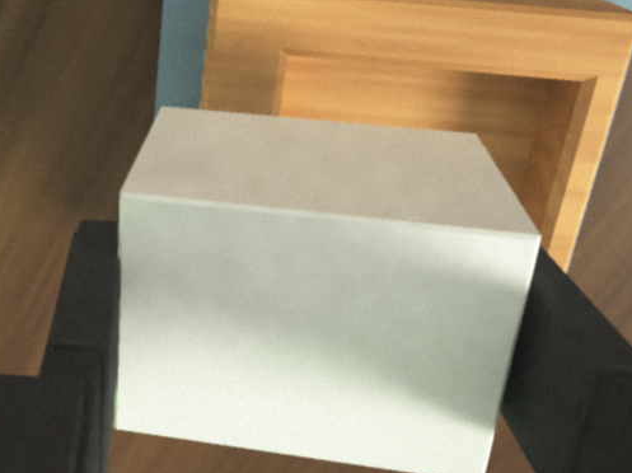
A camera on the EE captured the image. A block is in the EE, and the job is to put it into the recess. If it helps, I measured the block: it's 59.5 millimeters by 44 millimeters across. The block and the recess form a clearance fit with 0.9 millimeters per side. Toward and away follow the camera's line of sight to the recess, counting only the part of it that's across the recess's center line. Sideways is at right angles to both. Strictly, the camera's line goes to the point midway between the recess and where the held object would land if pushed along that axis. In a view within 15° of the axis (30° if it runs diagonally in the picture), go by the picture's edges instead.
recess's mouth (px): [415, 171]
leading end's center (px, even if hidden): [302, 220]
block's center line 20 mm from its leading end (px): [303, 269]
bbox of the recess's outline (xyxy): [262, 57, 586, 276]
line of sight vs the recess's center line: 27°
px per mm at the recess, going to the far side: 4.1
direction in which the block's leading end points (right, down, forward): [0.17, -0.34, 0.92]
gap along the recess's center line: 17 mm
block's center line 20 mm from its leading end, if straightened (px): [314, 270]
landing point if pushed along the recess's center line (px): [294, 186]

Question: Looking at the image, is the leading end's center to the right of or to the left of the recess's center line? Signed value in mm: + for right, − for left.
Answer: -25

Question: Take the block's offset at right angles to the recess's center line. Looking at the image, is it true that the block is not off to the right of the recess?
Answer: Yes

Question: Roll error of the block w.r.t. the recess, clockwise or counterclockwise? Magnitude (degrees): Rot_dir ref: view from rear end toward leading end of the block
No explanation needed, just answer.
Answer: counterclockwise, 2°

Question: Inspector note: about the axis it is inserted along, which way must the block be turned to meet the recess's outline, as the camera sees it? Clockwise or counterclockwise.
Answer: clockwise

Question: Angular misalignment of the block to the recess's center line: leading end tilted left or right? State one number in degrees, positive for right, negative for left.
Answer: 5

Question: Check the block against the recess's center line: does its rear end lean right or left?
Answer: left

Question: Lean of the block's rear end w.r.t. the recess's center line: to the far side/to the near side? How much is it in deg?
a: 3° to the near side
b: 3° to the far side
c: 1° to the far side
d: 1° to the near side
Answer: a

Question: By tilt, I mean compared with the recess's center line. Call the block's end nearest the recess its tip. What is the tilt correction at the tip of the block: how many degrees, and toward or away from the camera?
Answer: 3° toward the camera

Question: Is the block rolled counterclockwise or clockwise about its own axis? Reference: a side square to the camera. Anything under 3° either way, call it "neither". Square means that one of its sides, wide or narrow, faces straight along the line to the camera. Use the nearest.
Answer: clockwise
